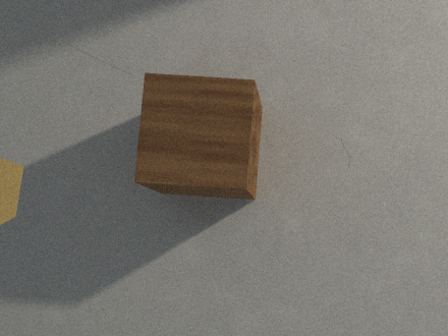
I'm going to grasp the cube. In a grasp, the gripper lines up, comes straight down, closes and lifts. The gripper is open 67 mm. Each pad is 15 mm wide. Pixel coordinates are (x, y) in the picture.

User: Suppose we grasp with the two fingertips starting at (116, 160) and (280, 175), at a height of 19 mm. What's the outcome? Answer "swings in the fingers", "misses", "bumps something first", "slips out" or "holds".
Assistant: holds
